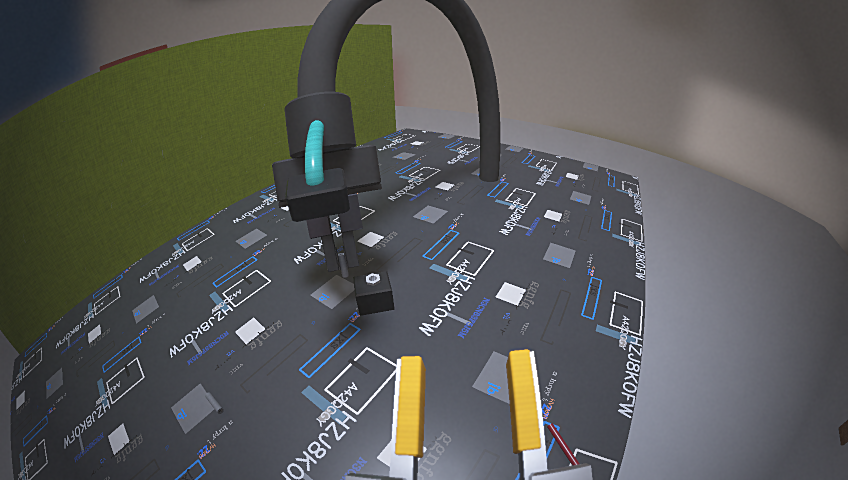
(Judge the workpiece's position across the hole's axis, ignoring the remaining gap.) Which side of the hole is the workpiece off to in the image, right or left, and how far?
Left, 29.2 mm
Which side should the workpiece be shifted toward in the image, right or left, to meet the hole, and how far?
Right, 29.2 mm
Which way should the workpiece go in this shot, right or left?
It should go right.
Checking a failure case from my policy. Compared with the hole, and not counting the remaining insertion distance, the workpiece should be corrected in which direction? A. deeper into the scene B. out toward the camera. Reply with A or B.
B
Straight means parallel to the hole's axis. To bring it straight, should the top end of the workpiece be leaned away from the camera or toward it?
Lean it 14 degrees toward the camera.
